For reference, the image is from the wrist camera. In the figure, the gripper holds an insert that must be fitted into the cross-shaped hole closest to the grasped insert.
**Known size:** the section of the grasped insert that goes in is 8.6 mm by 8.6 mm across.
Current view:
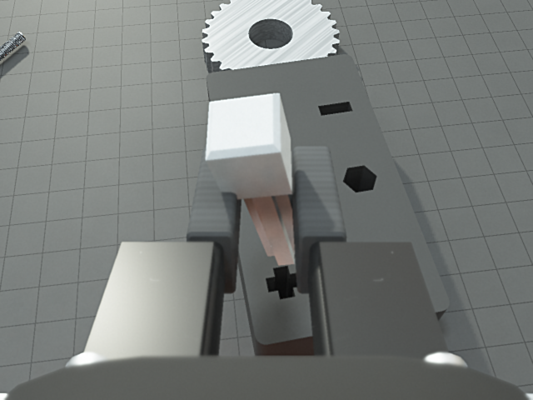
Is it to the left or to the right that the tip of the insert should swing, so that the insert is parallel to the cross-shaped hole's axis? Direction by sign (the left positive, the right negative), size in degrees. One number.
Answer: 10
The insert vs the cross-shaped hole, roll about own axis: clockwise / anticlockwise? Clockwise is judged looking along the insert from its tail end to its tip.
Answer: clockwise
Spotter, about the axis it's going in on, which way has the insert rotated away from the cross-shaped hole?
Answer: Clockwise
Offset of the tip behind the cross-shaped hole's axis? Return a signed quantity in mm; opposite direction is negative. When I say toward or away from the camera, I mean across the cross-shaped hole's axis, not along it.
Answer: 0
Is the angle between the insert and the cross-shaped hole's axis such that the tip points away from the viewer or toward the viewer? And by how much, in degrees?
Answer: away, 3 deg
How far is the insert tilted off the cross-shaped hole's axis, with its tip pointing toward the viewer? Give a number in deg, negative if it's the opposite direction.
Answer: -3
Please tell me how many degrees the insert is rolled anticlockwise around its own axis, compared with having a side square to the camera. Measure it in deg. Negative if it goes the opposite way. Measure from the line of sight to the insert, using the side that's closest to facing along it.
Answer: -16
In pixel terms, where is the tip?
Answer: (285, 247)
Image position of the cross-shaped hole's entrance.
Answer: (283, 282)
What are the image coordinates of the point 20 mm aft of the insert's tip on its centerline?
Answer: (270, 204)
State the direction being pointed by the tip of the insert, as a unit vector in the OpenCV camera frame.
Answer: [0.18, 0.51, 0.84]
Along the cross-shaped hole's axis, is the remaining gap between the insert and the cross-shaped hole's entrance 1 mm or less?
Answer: no
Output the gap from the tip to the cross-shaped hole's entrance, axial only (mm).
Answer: 19 mm
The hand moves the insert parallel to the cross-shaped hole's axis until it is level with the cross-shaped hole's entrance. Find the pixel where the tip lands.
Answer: (283, 281)
